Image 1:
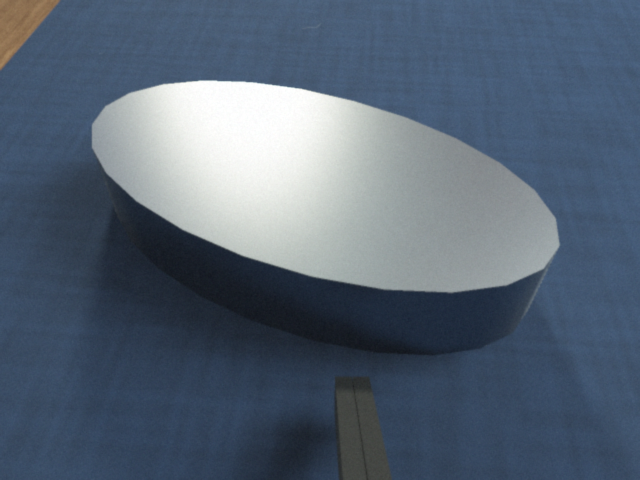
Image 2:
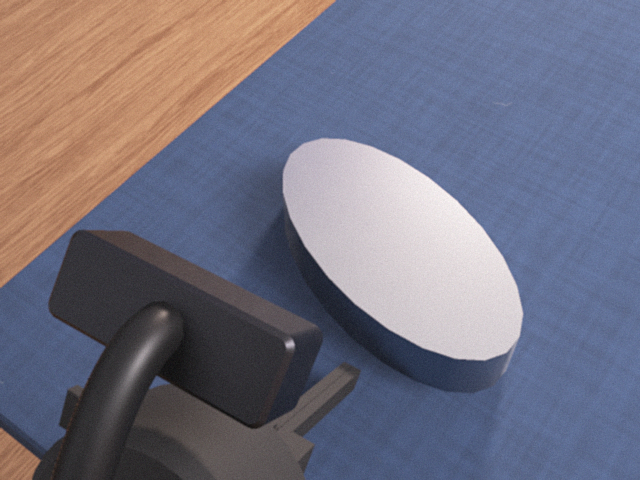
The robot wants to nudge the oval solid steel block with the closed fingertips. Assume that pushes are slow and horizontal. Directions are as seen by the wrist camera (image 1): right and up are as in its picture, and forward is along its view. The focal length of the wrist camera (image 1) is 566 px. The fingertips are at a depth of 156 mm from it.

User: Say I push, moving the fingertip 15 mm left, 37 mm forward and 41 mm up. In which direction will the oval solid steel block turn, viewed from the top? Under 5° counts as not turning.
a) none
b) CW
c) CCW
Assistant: a

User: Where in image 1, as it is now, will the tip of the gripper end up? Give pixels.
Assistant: (302, 243)
